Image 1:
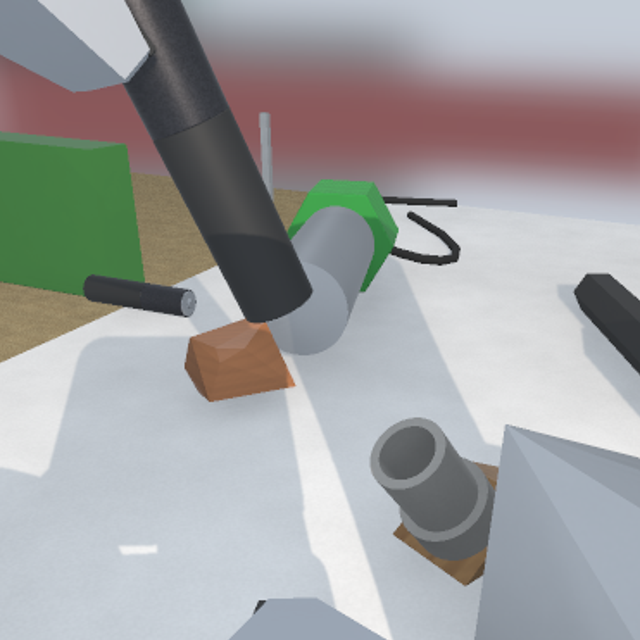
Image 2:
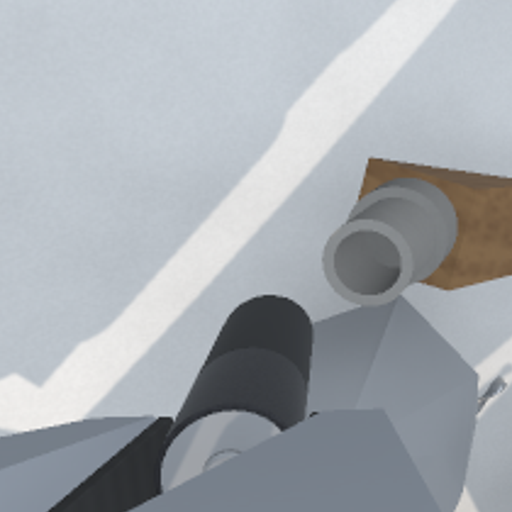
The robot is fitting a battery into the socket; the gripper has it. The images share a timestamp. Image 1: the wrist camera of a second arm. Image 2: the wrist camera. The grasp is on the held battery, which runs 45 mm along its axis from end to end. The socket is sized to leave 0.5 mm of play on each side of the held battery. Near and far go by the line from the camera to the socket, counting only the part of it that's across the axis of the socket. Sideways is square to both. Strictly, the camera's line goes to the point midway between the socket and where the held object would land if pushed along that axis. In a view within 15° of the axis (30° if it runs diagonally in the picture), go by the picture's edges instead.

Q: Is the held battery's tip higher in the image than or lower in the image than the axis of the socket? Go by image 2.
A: higher

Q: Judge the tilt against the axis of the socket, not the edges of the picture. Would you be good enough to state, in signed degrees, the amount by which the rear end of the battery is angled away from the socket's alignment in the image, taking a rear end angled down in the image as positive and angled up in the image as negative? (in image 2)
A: -6°

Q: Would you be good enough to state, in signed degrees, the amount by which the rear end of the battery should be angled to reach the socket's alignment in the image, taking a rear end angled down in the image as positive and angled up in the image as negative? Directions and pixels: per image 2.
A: +6°

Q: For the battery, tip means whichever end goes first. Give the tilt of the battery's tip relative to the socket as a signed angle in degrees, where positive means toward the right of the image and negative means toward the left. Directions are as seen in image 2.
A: -19°

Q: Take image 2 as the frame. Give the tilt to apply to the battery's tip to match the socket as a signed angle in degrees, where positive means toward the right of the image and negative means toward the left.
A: +19°

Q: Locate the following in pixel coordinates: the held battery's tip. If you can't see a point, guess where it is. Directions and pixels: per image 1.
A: (280, 305)

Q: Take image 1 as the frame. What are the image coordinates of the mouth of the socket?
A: (407, 452)

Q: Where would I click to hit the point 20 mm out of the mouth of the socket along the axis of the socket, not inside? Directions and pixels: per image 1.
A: (358, 390)

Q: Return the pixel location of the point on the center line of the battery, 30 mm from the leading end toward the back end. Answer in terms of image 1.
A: (175, 92)

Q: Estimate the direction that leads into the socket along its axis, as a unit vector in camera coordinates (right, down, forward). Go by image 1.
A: [0.40, 0.55, 0.73]

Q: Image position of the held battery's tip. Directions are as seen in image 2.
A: (268, 336)

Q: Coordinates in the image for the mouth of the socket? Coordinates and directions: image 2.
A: (367, 263)

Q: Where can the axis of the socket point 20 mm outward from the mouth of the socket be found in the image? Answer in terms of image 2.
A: (326, 300)

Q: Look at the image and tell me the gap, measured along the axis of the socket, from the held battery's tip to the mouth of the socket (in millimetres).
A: 40.8 mm

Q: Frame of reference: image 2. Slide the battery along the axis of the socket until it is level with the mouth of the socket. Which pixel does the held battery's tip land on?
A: (367, 250)

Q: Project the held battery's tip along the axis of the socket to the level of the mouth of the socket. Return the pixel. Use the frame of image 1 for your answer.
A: (396, 450)

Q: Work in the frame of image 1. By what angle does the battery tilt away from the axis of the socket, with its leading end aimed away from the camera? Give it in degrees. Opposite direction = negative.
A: -15
